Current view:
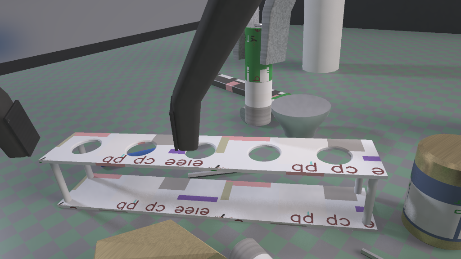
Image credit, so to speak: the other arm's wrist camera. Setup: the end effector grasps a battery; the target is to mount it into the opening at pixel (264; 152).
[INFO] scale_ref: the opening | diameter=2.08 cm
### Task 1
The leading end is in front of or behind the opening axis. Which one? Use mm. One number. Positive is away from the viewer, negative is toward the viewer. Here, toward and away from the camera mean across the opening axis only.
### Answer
26.8
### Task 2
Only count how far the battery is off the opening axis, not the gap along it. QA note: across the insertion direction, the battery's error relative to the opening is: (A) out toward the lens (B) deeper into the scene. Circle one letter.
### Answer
B
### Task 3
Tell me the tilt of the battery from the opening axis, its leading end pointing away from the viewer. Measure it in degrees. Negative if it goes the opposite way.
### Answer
-2
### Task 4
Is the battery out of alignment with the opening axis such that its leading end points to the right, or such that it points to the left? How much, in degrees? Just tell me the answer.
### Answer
2° left
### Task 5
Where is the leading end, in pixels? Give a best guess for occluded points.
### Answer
[257, 120]
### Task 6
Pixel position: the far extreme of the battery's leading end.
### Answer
[257, 116]
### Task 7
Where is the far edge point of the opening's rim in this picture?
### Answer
[263, 144]
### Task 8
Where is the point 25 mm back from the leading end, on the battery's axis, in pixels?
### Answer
[258, 87]
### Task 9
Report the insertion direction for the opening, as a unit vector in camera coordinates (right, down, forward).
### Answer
[0.07, 0.89, 0.45]
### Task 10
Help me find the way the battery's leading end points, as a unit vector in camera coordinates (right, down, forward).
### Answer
[0.02, 0.90, 0.43]
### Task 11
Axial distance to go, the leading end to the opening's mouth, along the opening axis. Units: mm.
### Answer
9.9 mm
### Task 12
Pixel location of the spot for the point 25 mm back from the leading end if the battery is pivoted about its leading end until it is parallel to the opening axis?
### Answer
[256, 87]
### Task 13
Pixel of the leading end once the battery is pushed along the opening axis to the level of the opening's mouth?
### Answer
[258, 133]
